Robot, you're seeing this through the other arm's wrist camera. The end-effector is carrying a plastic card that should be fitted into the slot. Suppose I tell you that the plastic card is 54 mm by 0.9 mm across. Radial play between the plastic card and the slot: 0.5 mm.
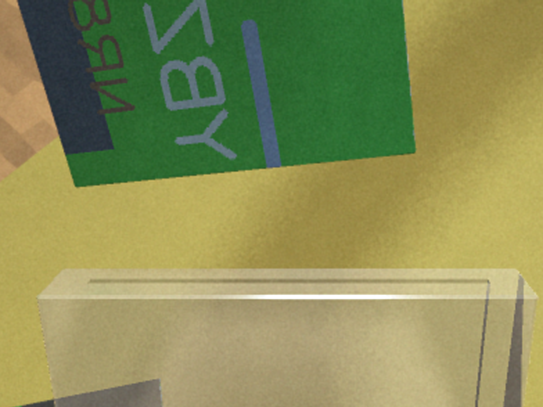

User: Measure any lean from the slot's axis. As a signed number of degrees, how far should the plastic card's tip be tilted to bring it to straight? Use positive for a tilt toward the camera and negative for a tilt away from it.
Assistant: +3°
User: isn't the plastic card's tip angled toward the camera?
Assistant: no
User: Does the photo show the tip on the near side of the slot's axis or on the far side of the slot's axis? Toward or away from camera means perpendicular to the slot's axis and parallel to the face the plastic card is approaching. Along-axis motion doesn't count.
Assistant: Far side
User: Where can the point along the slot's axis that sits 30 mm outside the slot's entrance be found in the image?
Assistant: [284, 39]
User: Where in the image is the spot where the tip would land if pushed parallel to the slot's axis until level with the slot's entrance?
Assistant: [239, 248]
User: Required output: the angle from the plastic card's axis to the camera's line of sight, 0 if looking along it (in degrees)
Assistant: 77°
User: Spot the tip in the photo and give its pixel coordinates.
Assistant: [235, 171]
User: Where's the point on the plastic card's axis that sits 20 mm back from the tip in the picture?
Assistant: [205, 24]
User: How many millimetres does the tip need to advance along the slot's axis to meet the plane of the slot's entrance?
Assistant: 12 mm
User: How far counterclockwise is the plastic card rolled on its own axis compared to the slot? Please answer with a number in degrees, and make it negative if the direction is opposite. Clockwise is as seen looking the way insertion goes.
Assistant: -13
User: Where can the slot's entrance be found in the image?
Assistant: [288, 281]
